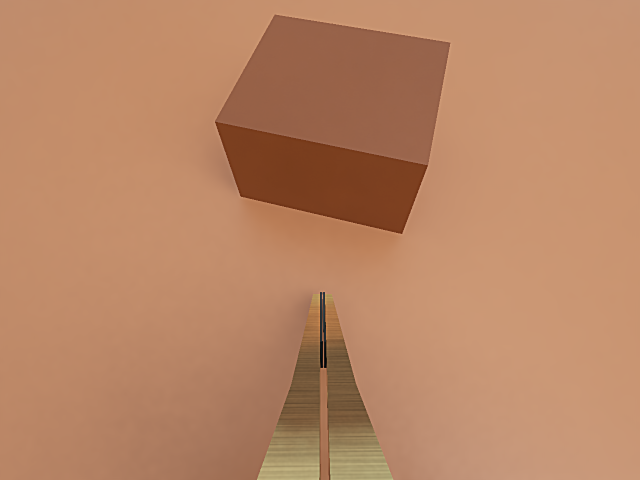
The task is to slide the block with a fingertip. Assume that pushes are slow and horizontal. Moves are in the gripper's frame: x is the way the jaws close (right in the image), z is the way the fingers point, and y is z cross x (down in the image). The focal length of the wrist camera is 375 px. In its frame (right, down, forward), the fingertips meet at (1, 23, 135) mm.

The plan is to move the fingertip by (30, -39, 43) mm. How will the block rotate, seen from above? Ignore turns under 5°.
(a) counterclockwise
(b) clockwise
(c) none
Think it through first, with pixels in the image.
The push goes from (322, 303) to (389, 173).
In the image, it goes mostly up.
The center of mass is at (338, 124). Projected to the push's height, it's at (337, 153).
The push's line passes right of the center of mass.
Pushing up, right of the center of mass, turns it counterclockwise.
Answer: a
